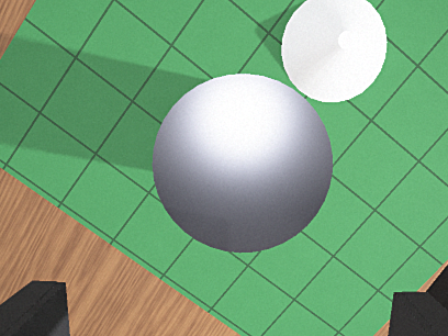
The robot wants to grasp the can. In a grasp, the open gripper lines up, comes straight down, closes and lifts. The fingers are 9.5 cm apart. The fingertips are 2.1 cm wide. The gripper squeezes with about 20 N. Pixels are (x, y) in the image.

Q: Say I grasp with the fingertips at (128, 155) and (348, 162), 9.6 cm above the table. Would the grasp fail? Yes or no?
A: No
